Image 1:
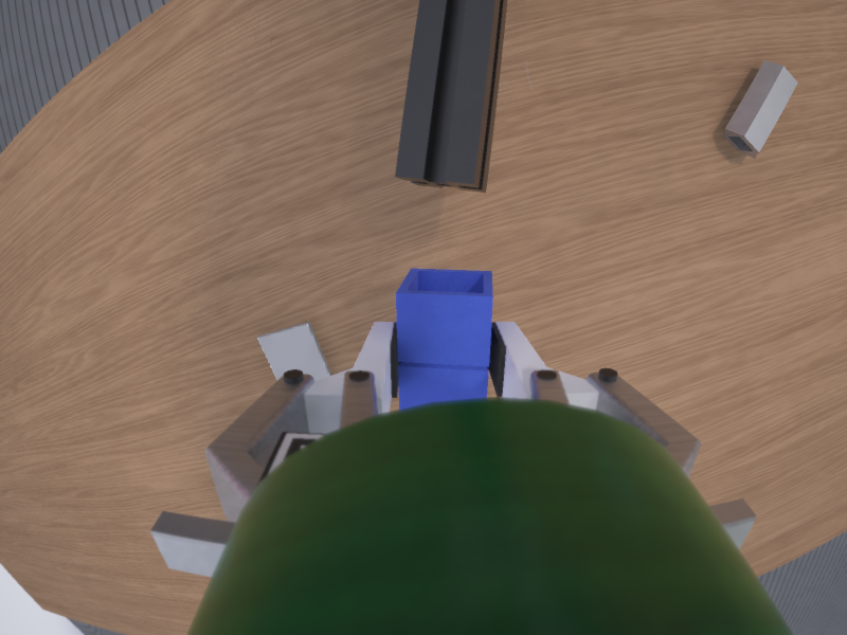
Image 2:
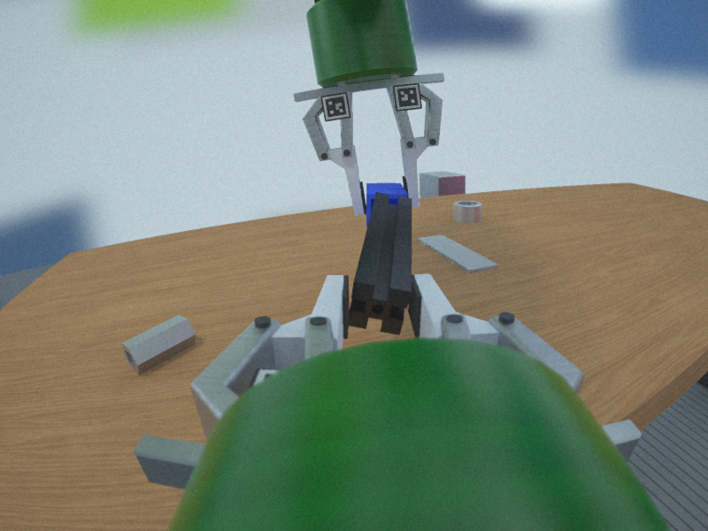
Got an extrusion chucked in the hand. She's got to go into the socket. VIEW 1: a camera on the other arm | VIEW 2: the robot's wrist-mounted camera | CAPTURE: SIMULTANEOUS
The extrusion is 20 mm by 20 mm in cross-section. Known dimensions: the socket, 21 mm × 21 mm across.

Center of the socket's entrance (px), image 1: [448, 280]
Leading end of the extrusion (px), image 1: [443, 184]
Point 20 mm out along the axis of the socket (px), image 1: [448, 214]
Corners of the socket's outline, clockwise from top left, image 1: [418, 270], [483, 273], [483, 293], [407, 290]
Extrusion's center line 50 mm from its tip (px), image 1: [464, 15]
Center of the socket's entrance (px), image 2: [386, 214]
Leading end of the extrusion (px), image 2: [391, 211]
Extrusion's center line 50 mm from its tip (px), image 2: [385, 253]
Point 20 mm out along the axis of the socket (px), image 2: [388, 221]
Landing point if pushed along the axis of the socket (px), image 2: [388, 201]
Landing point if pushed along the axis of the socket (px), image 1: [442, 289]
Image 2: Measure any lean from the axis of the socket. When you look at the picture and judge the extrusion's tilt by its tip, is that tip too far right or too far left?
The tip is too far right.
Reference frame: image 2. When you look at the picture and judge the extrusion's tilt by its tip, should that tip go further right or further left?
The tip should go further left.
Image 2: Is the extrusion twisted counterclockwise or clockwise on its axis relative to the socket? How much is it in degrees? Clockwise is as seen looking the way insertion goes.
Clockwise, 9.3°
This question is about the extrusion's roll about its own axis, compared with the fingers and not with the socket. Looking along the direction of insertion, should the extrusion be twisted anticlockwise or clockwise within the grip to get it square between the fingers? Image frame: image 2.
anticlockwise
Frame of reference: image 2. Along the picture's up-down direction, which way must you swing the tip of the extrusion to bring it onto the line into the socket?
Downward
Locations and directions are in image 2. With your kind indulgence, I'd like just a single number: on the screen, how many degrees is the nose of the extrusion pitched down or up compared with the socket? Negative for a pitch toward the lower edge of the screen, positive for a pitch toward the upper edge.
+9.8°
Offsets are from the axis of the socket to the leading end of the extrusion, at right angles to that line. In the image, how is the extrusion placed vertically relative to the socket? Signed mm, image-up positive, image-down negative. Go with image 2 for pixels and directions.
+8.4 mm
